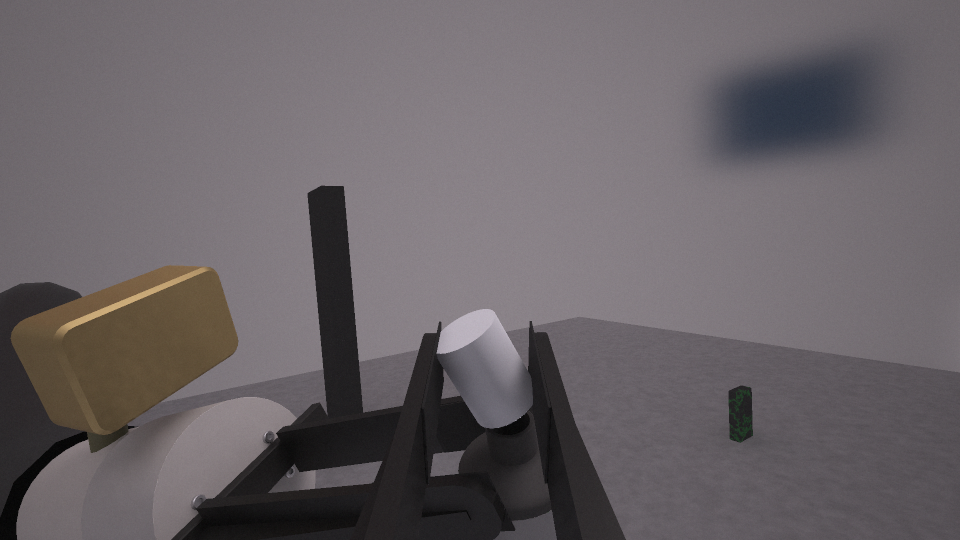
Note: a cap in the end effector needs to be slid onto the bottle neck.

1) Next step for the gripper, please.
Swing the cap's rear end 20 degrees right, pivoting on its leading end. Shift the cap 2 mm away from the camera. Then slide it straight on.
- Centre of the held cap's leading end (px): (506, 403)
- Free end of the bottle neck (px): (509, 421)
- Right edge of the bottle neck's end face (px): (534, 417)
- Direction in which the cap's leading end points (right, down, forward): [0.47, 0.84, 0.28]
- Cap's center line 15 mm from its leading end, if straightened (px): (499, 353)
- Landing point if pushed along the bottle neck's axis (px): (510, 426)
